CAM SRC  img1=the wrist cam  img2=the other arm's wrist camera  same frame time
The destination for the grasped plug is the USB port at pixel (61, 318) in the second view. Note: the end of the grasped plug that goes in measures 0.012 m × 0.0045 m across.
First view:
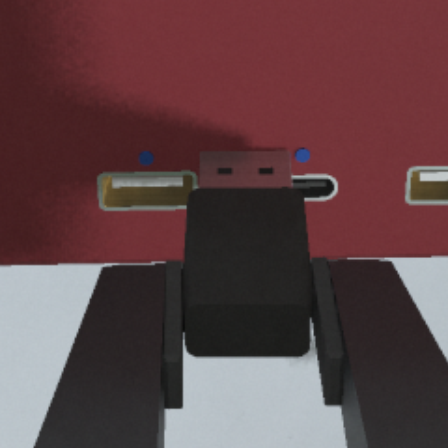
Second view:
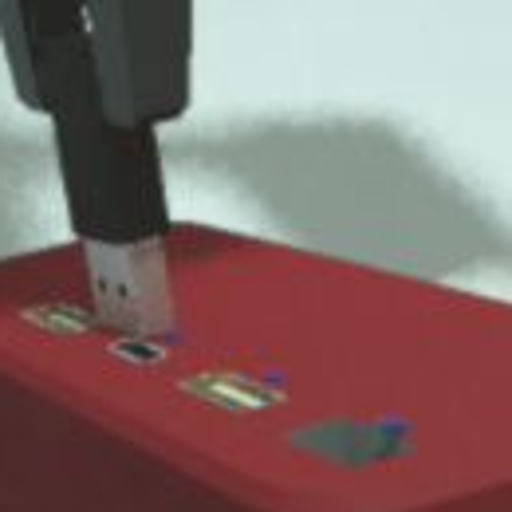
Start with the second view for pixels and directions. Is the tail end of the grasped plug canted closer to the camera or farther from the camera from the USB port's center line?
Farther
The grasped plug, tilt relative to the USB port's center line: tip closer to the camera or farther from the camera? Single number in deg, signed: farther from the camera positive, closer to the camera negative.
-2
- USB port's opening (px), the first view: (147,190)
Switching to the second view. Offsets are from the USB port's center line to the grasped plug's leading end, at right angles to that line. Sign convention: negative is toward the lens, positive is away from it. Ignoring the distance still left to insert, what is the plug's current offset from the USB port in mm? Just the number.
-10.4
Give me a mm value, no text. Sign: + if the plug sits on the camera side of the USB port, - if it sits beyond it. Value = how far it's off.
10.4
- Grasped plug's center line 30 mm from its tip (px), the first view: (247,295)
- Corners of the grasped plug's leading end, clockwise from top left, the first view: (199,150), (290,149), (289,178), (200,179)
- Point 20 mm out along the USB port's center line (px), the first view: (142,274)
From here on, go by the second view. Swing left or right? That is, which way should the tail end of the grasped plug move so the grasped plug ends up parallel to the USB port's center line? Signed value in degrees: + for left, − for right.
-1
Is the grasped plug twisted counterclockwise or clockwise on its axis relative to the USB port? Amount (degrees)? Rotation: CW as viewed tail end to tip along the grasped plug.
0 deg
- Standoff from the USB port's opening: 0.3 mm
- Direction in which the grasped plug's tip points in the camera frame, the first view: [0.02, -0.49, 0.87]
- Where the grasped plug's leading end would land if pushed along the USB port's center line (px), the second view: (136,330)
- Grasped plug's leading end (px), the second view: (136,327)
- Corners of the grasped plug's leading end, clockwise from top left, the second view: (98,324), (130,315), (176,331), (142,340)
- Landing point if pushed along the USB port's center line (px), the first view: (244,163)
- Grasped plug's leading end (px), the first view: (244,164)
